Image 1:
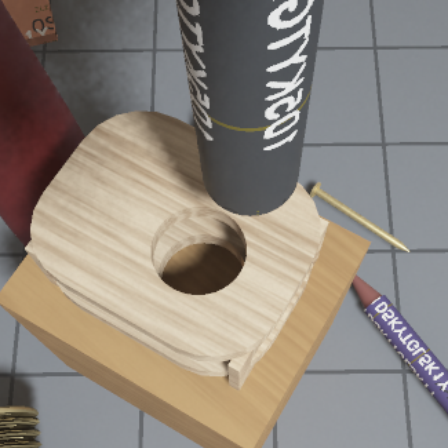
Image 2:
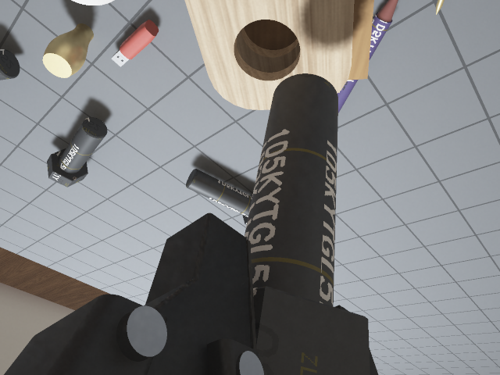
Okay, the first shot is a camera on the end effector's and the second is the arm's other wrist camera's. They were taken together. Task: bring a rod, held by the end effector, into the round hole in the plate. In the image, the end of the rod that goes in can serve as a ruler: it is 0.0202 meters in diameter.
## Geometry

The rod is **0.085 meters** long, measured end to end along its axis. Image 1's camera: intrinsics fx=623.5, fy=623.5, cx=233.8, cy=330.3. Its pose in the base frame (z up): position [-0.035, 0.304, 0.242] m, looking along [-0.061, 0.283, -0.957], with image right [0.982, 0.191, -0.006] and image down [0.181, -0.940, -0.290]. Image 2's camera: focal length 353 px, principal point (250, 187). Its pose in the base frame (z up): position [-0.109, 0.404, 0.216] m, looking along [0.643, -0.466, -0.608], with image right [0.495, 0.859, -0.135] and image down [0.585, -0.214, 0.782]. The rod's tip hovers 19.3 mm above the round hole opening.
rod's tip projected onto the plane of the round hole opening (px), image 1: (248, 217)
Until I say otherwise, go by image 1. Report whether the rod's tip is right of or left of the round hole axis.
right
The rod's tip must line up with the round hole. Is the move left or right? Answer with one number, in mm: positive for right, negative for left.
-12.3
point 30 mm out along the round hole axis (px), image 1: (189, 184)
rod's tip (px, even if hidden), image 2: (305, 99)
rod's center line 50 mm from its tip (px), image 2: (289, 238)
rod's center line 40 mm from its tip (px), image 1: (250, 37)
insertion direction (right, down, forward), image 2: [0.13, -0.78, 0.61]
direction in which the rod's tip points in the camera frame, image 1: [0.03, 0.27, 0.96]
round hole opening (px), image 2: (266, 52)
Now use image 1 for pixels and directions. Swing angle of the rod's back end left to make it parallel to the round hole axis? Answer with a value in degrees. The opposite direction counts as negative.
-1
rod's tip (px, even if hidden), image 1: (250, 174)
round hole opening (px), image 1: (198, 249)
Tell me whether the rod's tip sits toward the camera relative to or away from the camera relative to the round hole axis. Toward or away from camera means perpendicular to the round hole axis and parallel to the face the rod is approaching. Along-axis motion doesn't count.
away
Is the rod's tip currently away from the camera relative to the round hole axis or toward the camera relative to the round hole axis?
away
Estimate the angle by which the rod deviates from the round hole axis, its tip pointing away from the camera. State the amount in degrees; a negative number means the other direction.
1
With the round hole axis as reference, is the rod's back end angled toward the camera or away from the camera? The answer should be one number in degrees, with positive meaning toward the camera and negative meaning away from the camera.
1
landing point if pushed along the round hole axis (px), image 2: (307, 64)
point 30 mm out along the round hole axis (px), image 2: (255, 109)
